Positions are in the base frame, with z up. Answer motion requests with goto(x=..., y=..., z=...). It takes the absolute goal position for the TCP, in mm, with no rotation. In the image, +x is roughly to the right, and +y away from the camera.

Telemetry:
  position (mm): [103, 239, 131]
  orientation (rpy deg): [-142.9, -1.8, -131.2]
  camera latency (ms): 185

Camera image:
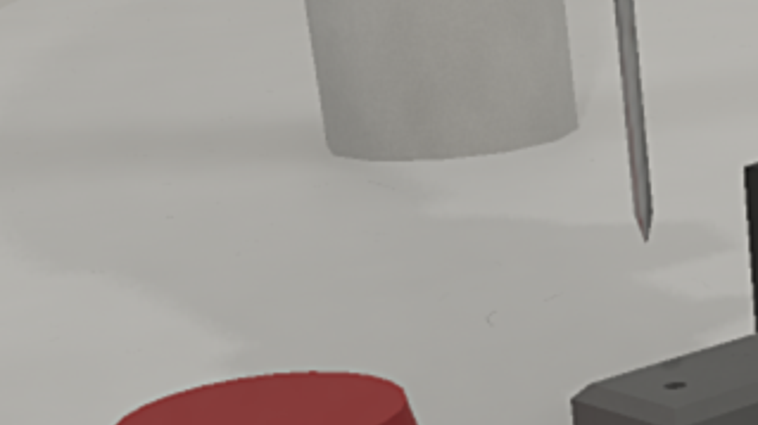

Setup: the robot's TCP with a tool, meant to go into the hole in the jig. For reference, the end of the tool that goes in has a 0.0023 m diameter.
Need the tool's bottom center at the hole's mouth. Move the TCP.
goto(x=105, y=240, z=113)
